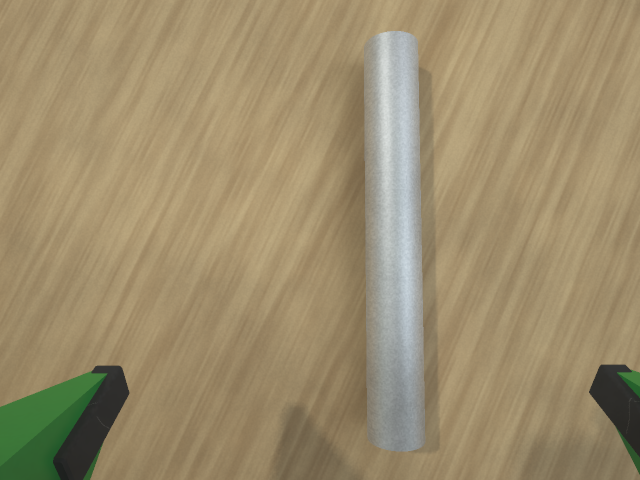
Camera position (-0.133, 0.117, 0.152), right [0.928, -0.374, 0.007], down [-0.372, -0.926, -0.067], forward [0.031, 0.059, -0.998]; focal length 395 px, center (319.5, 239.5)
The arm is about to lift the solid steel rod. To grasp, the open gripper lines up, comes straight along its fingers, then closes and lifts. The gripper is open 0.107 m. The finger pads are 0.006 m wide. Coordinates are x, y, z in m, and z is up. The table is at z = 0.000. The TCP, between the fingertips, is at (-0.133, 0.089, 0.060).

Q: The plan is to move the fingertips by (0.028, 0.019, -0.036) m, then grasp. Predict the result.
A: The fingers miss it, and close on air.

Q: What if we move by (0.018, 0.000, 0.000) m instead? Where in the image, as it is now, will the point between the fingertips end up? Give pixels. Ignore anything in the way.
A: (434, 348)
